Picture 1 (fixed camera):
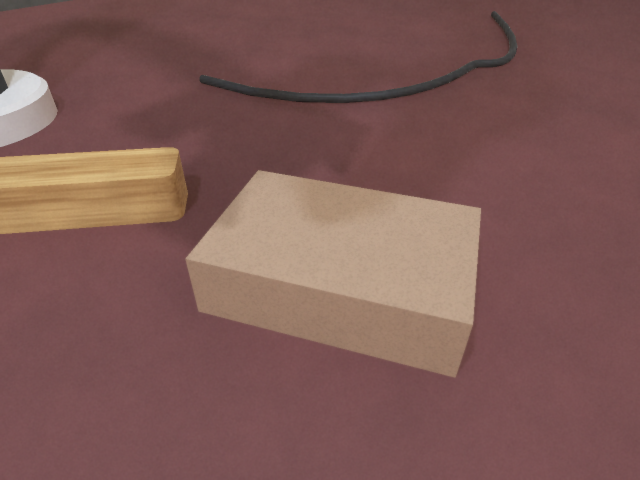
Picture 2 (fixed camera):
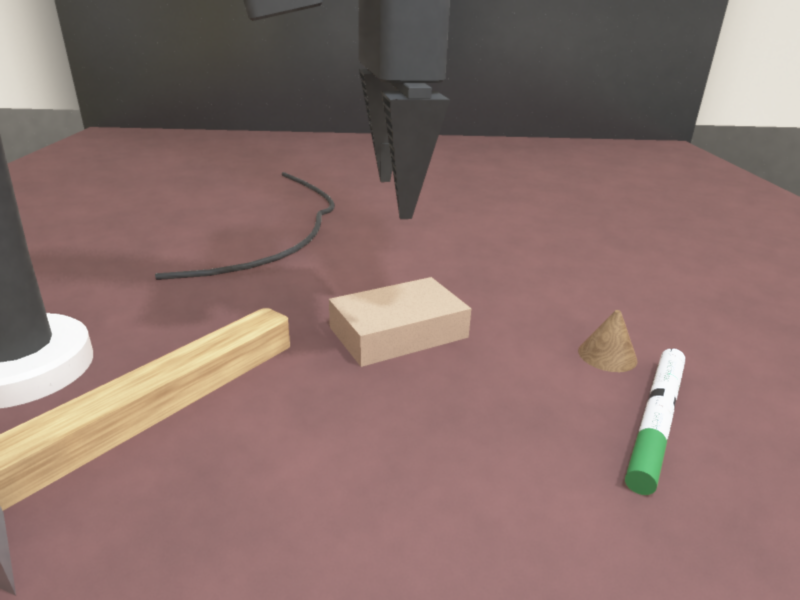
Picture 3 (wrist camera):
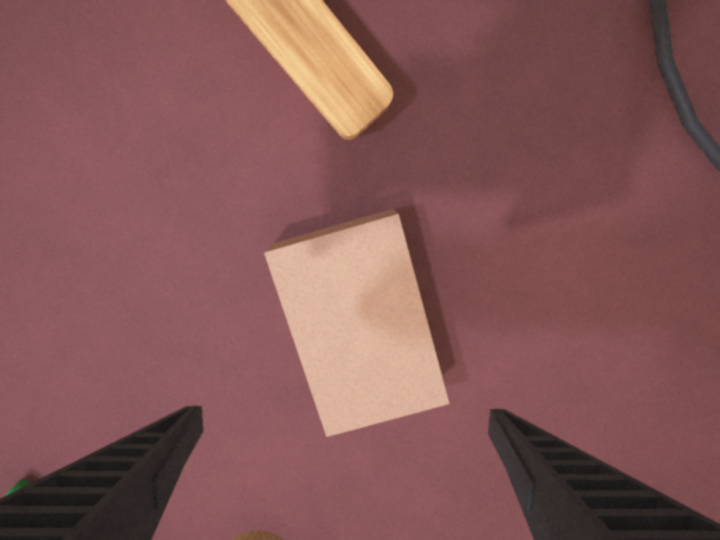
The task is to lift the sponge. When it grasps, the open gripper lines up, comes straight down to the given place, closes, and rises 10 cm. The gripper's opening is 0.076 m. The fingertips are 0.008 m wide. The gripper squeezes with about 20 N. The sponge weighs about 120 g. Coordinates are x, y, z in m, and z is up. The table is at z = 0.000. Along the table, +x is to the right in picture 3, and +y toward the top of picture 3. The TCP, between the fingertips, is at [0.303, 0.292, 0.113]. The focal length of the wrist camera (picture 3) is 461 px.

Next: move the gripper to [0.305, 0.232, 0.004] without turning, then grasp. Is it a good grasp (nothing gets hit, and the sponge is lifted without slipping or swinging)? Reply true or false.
false

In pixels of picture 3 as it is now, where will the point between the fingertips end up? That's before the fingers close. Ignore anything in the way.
[352, 414]

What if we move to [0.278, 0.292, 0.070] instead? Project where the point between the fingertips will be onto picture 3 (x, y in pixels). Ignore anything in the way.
[276, 355]

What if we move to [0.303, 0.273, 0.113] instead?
[347, 485]

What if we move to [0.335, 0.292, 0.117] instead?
[470, 427]

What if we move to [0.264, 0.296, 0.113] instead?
[198, 410]

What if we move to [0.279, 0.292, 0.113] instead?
[256, 420]

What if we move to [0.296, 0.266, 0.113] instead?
[322, 504]

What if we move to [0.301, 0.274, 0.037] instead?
[342, 364]

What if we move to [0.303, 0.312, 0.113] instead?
[346, 352]
